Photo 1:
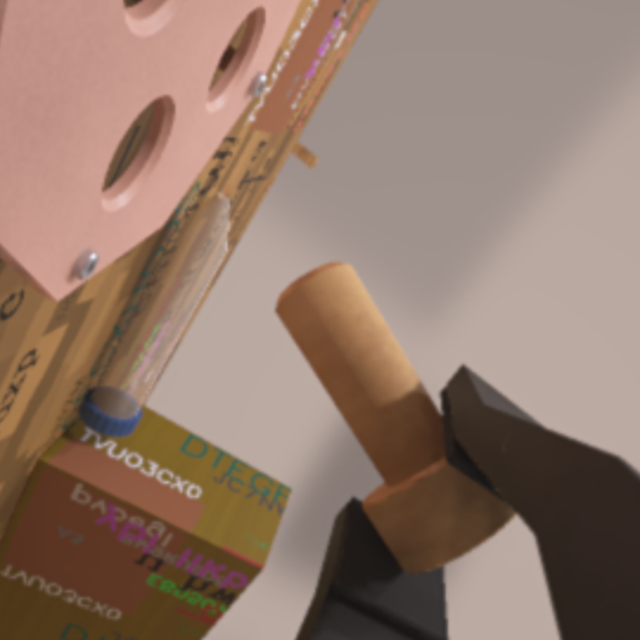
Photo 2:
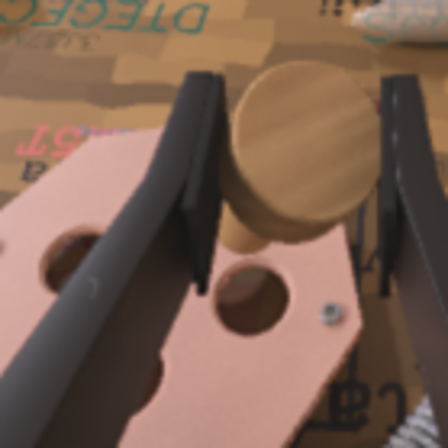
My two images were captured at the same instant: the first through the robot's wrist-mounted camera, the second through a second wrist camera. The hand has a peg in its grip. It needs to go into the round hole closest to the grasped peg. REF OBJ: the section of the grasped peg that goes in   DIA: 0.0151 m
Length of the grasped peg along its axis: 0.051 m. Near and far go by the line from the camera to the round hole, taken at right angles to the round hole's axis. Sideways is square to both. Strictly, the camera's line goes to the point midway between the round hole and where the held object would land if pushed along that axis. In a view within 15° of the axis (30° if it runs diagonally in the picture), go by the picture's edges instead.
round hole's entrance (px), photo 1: (139, 155)
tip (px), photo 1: (309, 282)
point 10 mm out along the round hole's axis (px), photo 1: (202, 201)
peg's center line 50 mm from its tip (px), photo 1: (461, 525)
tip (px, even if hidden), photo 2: (245, 217)
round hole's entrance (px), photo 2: (253, 295)
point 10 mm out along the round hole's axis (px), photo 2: (251, 269)
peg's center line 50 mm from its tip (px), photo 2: (310, 138)
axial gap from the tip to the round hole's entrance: 30 mm
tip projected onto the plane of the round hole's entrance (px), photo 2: (252, 300)
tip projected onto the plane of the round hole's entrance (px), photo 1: (136, 155)
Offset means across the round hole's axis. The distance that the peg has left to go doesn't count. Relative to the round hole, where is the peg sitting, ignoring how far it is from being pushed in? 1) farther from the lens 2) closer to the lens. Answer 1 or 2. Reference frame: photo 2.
2
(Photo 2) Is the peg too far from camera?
No
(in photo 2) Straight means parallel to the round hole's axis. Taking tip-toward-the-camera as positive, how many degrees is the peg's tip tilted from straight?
-24 degrees
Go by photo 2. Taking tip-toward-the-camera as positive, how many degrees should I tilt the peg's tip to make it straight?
24 degrees
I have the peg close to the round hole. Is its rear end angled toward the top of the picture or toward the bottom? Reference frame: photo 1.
Bottom
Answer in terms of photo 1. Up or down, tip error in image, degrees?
Up 23°
